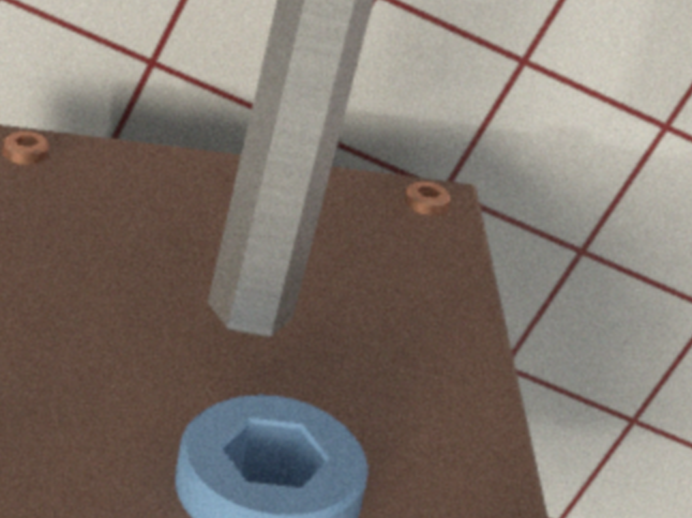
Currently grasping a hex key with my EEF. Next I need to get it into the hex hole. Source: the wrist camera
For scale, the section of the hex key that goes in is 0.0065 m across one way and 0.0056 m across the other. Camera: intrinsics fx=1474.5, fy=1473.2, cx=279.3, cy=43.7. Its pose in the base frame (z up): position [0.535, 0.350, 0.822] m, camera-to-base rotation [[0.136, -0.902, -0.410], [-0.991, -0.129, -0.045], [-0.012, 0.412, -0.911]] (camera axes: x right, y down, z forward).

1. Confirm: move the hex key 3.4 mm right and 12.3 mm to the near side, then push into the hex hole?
Not yet. Swing the hex key's back end 4° left, pivoting on its tip. Then make that move, and guide it straight in.
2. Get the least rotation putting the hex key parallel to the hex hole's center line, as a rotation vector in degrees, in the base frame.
[0, -1, 4]
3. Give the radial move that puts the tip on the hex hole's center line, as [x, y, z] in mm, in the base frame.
[0.0, -2.4, 12.5]
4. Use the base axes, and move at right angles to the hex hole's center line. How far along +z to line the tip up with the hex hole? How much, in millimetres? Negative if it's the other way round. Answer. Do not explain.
12.5
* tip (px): (249, 314)
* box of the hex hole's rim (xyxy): [226, 420, 322, 484]
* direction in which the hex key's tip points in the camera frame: [-0.21, 0.90, 0.38]
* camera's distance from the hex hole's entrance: 10.4 cm
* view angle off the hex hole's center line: 51°
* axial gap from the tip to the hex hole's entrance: 2.1 mm
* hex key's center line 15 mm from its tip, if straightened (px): (276, 140)
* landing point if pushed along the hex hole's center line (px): (245, 338)
